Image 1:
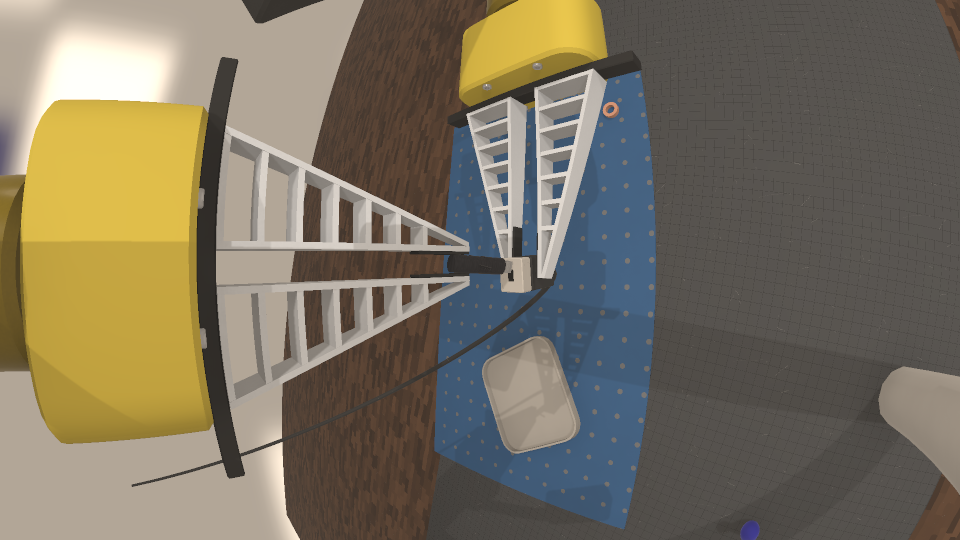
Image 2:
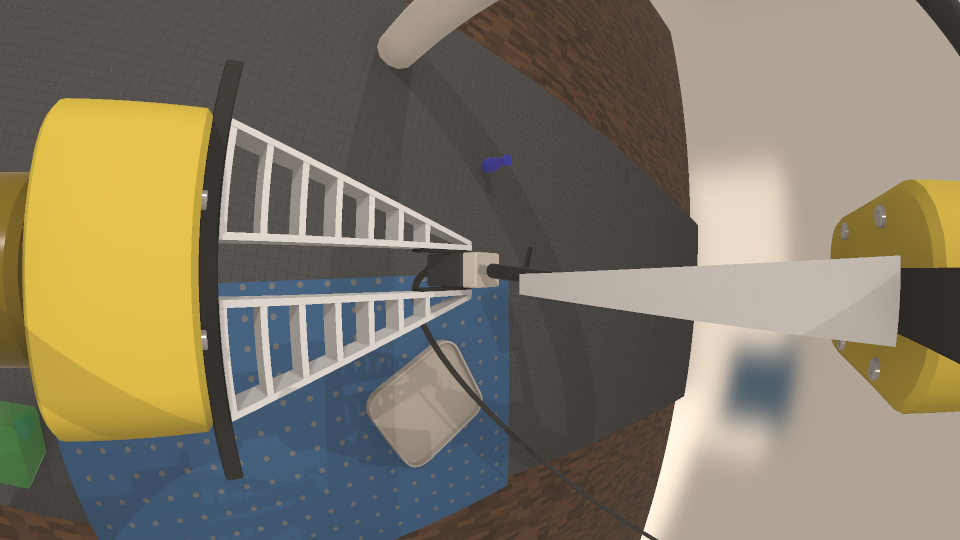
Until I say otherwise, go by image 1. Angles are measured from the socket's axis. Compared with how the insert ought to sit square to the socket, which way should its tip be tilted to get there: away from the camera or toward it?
Away from the camera
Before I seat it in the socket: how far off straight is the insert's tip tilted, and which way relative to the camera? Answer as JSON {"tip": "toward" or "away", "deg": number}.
{"tip": "toward", "deg": 5.0}
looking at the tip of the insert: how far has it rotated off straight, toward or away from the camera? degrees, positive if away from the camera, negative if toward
-5.0°
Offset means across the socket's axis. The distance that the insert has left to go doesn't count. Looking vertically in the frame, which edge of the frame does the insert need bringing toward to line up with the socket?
The bottom edge
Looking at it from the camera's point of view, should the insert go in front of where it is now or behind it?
behind
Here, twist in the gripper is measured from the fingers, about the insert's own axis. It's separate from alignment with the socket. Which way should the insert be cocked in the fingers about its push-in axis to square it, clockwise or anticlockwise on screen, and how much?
anticlockwise, 10.6°
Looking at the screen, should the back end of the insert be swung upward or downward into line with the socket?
downward
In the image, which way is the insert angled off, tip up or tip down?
Tip down
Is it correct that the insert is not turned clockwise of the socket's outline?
No
